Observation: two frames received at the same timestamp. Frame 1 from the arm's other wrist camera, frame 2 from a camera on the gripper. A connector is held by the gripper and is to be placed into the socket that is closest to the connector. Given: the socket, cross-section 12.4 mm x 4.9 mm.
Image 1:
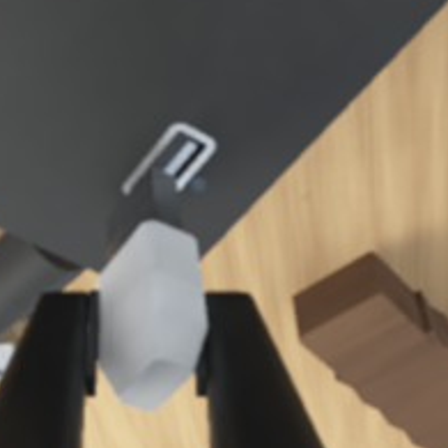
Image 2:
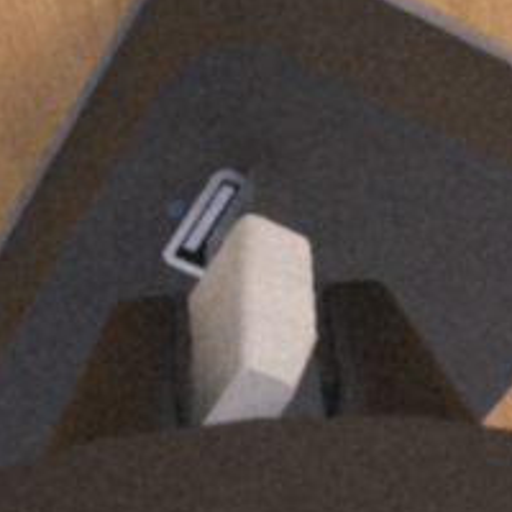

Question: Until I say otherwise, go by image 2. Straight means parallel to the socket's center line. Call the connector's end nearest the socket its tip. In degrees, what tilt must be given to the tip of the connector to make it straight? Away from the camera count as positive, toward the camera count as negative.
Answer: -2°

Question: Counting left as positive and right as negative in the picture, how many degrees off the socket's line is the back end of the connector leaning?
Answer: 3°

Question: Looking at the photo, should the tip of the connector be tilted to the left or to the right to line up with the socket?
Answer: To the left.

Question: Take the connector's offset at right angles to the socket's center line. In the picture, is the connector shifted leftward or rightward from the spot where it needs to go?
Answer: It's shifted rightward.

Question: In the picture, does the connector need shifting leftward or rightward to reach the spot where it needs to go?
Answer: It needs shifting leftward.

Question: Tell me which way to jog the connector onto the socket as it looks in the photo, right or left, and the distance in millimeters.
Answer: Left, 3.8 millimeters

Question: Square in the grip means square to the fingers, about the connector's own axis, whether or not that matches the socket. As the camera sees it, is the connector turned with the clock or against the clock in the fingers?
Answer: with

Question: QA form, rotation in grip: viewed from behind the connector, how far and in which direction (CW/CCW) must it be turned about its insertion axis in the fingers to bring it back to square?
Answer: 32° CCW

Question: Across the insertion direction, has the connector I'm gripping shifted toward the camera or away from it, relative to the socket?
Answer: It has shifted toward the camera.

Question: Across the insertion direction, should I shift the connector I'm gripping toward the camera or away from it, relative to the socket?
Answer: I should shift it away from the camera.
